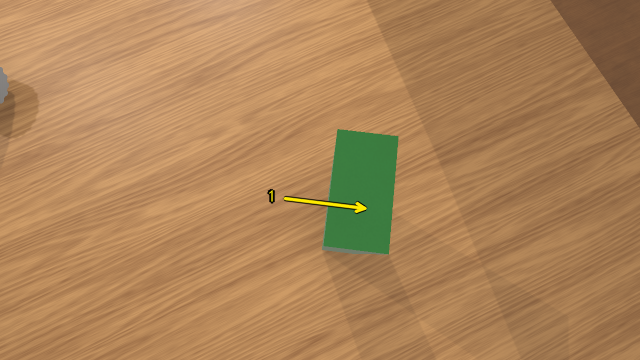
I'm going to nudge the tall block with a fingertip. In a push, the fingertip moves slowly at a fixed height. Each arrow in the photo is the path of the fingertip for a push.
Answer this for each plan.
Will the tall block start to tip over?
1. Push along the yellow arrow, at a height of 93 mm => Yes.
